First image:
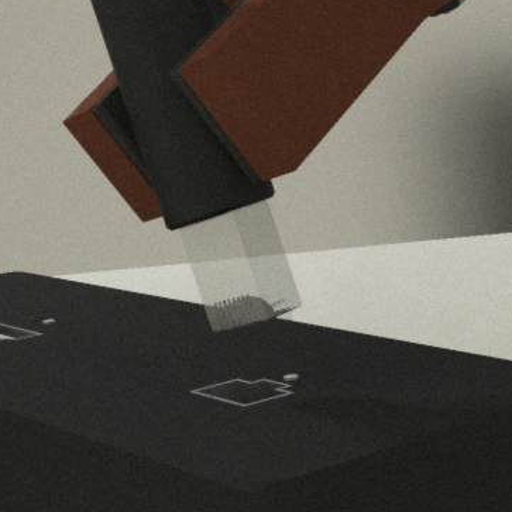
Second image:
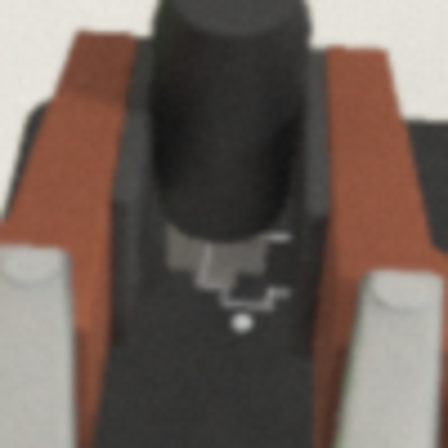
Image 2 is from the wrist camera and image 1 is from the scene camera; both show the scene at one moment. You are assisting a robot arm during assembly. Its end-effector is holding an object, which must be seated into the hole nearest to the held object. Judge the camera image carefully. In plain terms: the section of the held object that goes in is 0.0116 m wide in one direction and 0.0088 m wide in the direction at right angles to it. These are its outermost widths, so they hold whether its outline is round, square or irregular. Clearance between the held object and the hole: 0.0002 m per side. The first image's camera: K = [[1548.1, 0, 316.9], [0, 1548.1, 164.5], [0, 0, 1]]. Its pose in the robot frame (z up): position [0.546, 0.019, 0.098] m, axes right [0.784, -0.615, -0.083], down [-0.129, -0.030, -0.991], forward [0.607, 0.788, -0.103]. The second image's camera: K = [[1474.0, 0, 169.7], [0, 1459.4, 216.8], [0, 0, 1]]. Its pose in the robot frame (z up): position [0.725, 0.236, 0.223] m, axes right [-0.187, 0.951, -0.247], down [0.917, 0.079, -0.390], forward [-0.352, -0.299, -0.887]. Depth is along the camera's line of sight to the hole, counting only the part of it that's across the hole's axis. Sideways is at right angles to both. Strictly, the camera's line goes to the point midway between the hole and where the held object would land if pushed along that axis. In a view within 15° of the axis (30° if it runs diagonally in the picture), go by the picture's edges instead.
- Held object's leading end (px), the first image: [257, 319]
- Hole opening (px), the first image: [241, 392]
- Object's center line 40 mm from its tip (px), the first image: [163, 37]
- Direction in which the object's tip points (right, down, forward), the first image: [0.32, 0.95, -0.01]
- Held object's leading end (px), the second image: [217, 248]
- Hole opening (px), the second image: [253, 262]
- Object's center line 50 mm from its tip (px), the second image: [233, 11]
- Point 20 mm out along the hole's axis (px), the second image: [220, 201]
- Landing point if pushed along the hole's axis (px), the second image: [233, 276]
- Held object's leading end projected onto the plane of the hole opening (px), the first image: [264, 391]
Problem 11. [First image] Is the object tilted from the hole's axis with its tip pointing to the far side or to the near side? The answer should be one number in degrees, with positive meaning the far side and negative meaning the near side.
-7
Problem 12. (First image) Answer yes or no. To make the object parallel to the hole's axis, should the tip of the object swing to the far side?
Yes
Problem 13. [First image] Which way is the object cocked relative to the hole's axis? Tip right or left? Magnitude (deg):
Right, 13°
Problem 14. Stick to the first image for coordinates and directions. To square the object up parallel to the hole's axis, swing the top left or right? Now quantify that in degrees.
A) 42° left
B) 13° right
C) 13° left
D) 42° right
B
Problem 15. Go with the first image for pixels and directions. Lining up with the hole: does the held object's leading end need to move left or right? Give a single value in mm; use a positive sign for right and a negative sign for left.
-3.1
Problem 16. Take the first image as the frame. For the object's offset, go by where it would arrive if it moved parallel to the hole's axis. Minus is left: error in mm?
3.1 mm
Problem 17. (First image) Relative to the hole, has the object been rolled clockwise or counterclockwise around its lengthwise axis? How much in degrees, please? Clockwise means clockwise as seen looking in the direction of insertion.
Counterclockwise, 7°
